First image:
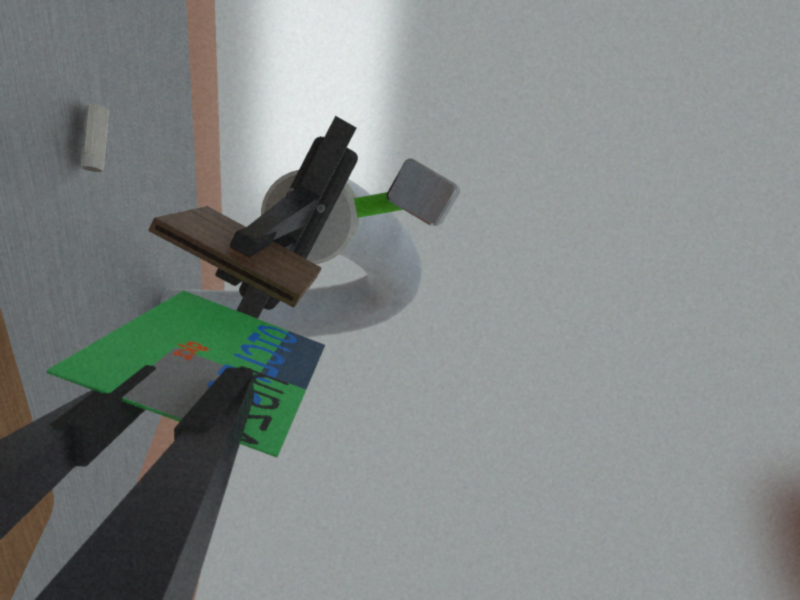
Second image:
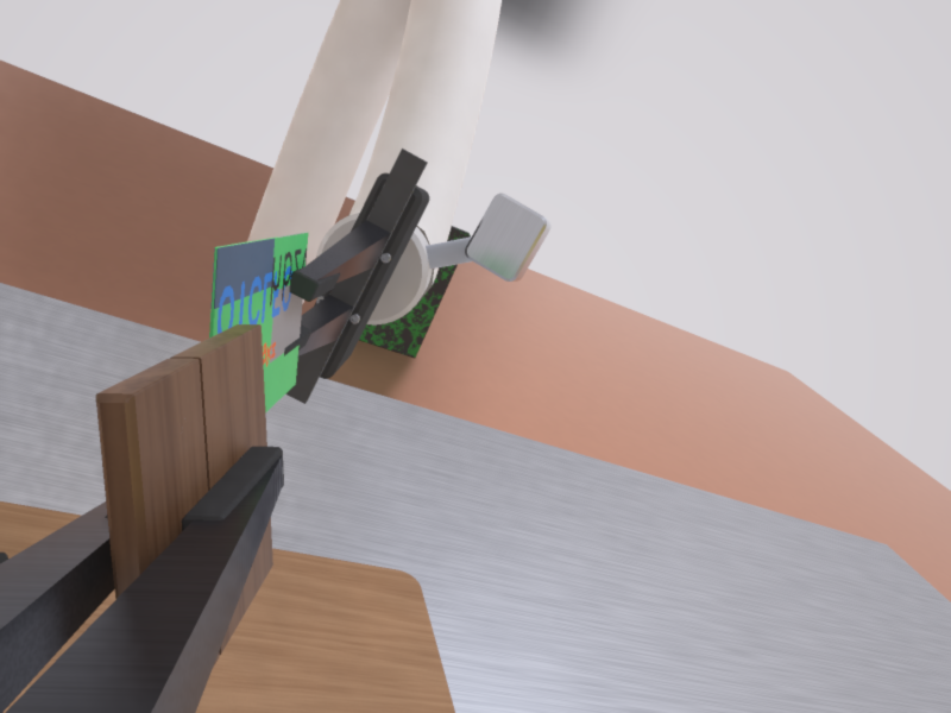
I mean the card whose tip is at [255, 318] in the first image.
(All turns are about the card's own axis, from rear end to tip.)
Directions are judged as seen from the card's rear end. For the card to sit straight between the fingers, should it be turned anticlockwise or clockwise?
anticlockwise
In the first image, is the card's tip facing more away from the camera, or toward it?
away
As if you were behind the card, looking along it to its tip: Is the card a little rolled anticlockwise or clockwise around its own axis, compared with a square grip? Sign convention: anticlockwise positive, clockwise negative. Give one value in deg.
-20.5
